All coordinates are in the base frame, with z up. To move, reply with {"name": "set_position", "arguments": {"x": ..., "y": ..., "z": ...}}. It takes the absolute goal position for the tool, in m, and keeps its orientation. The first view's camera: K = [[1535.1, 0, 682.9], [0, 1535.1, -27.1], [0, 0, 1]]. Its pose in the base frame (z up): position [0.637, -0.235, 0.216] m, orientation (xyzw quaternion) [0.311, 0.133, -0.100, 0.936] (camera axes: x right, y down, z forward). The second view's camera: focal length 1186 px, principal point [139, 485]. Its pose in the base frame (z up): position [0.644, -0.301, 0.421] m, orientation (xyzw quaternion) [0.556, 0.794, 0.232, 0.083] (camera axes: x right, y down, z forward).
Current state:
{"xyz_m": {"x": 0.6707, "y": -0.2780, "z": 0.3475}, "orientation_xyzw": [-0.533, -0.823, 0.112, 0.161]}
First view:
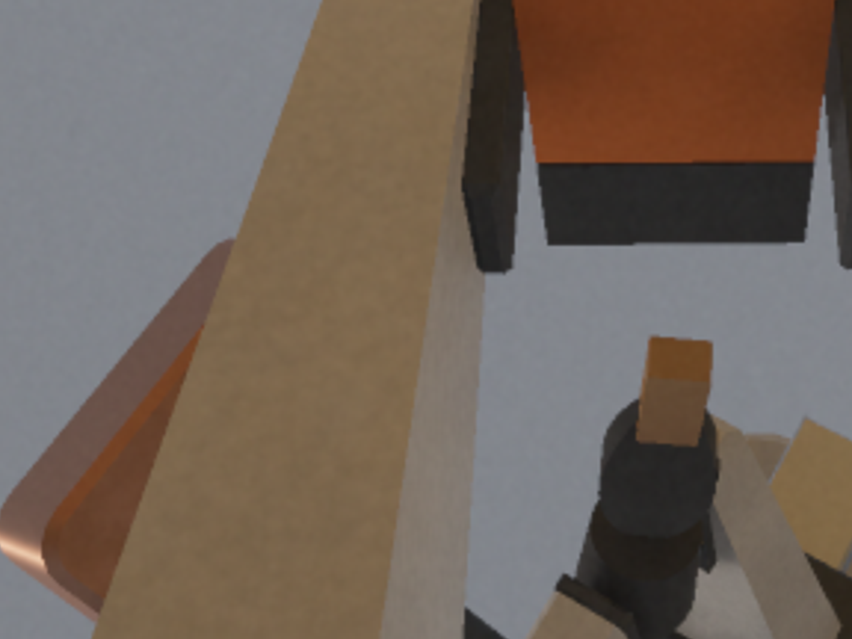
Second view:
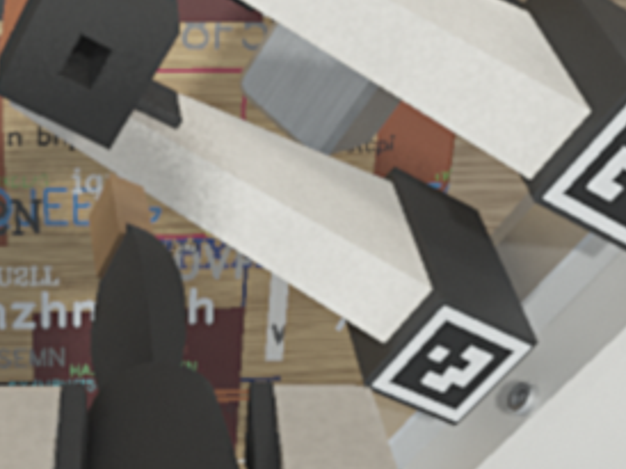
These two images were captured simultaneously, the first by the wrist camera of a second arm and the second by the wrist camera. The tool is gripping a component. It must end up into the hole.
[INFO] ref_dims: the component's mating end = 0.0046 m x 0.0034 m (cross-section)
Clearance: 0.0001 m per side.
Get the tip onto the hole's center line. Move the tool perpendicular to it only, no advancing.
{"name": "set_position", "arguments": {"x": 0.6701, "y": -0.2813, "z": 0.3478}}

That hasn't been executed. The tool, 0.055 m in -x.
{"name": "set_position", "arguments": {"x": 0.6157, "y": -0.2780, "z": 0.3475}}
